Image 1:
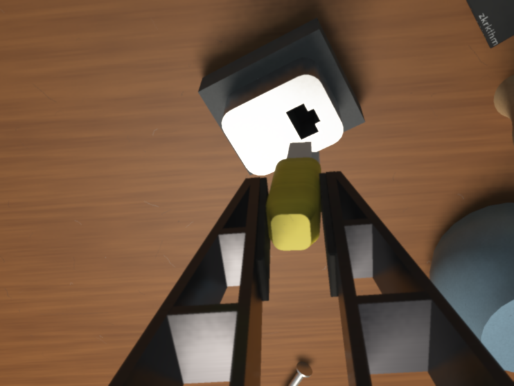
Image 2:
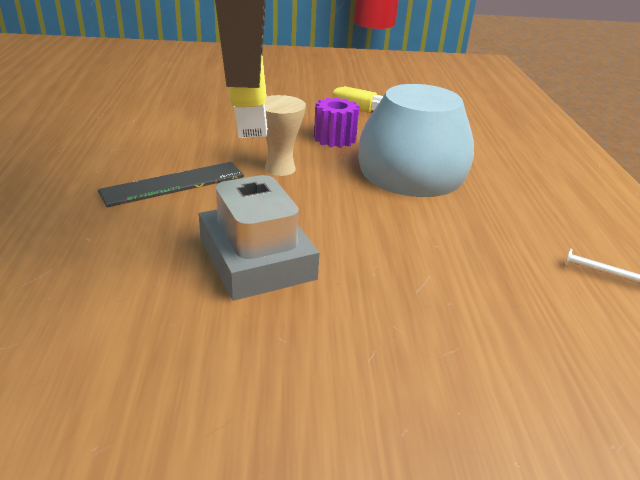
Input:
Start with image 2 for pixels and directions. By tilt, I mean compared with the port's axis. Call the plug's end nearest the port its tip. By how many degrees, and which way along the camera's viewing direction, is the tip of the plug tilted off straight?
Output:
4.3° away from the camera
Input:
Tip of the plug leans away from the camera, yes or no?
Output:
Yes
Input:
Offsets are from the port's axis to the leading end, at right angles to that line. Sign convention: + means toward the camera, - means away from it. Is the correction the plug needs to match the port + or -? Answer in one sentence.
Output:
The correction is -.
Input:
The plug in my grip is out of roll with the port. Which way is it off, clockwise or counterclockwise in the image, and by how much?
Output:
Clockwise, by 22.6°.
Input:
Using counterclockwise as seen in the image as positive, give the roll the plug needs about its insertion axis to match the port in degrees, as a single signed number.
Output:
22.6
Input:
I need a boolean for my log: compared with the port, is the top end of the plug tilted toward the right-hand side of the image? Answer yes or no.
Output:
no
